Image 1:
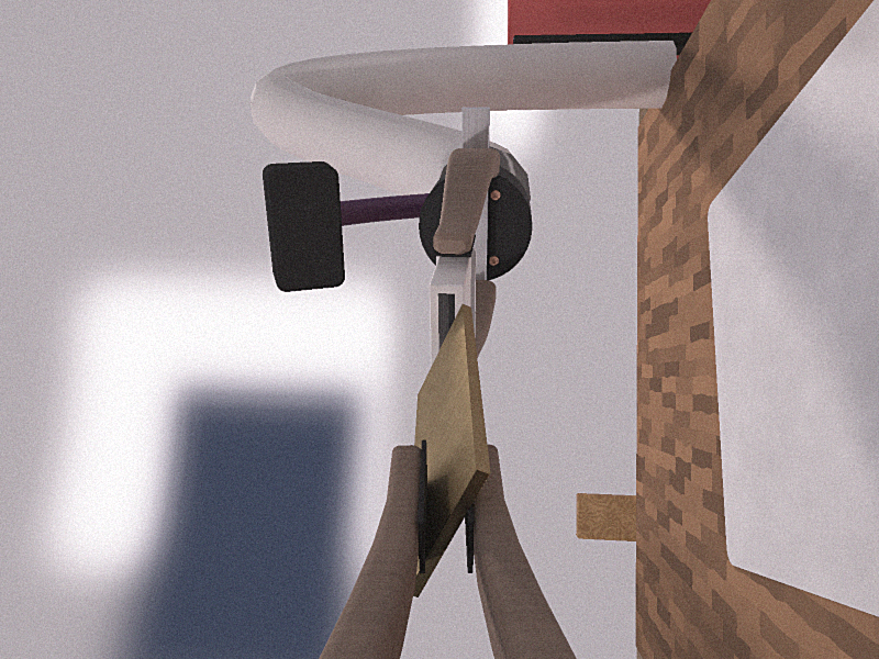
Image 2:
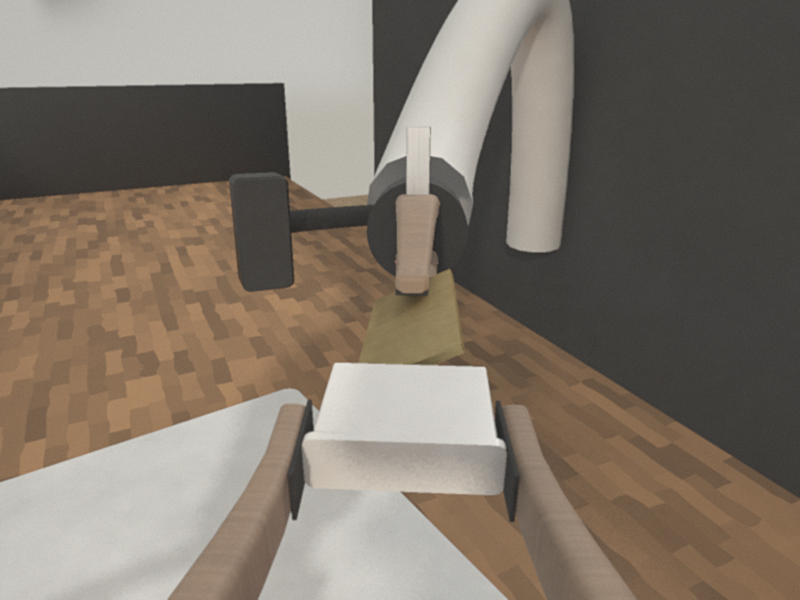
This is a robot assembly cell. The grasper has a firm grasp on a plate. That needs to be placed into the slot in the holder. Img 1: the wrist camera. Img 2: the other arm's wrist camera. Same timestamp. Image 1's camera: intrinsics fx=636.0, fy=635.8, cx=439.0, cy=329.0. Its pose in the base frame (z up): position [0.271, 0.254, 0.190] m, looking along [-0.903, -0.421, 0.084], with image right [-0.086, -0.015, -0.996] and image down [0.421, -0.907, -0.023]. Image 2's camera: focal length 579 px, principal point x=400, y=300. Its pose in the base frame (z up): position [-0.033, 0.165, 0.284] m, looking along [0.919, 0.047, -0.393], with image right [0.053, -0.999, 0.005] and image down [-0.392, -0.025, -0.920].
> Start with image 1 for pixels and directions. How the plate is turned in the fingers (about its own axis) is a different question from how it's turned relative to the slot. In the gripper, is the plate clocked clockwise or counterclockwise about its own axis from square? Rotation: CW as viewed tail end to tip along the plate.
clockwise
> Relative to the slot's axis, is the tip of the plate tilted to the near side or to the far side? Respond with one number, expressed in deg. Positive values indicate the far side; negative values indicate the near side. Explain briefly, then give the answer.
Tip at x=443, y=352
50 mm back along its center line: x=444, y=451
If it were straight, that would be at x=420, y=452
The difference has a component of 5.7 px to the near side
At about 3.66 px/mm, that's 5.7 / 3.66 = 1.6 mm
Its tail end leans asin(1.6 / 50) = 2° that way, so its tip points to the far side
=> 2
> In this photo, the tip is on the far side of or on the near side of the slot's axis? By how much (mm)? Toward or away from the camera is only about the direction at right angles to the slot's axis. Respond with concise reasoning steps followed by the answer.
Image 1: tip at x=443, y=352, slot at x=447, y=346
Image 2: tip at x=407, y=370, slot at x=409, y=380
Let g be the gap along the axis, d the offset away from image 1's camera, and s the offset to the right in image 1
s ≈ -0.6 mm
In image 1 it looks 1.7 mm out along the axis: 0.46 g + 0.89 d = 1.7
In image 2 it looks -0.7 mm across the axis (right is positive): 0.97 d + 0.25 s = -0.7
Solving: g = 4.8 mm, d = -0.6 mm
=> near side, 0.6 mm
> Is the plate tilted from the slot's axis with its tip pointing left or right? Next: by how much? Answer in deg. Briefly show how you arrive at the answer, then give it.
Tip at x=443, y=352
50 mm back along its center line: x=444, y=451
If it were straight, that would be at x=420, y=452
The difference has a component of 23.0 px right
At about 4.47 px/mm, that's 23.0 / 4.47 = 5.1 mm
Its tail end leans asin(5.1 / 50) = 6° that way, so its tip points left
=> left, 6°
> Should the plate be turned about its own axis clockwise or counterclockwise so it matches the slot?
counterclockwise
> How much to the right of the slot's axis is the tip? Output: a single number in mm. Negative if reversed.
-0.6
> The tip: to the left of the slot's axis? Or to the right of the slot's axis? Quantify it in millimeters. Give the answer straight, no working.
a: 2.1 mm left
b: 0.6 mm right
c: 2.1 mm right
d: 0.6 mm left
d
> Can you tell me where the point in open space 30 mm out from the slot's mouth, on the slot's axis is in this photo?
x=435, y=398
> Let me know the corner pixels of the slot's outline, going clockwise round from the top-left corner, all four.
x=438, y=293, x=455, y=293, x=455, y=396, x=439, y=396
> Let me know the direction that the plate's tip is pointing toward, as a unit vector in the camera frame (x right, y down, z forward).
[0.00, -0.41, 0.91]
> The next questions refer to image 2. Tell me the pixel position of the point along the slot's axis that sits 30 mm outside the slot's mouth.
x=413, y=329
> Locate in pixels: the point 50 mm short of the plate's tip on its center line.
x=412, y=309
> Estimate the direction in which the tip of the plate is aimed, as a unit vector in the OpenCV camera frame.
[-0.04, 0.31, -0.95]
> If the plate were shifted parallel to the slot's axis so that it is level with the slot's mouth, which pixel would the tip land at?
x=407, y=379
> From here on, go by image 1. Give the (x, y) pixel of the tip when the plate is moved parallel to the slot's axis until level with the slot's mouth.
x=445, y=345
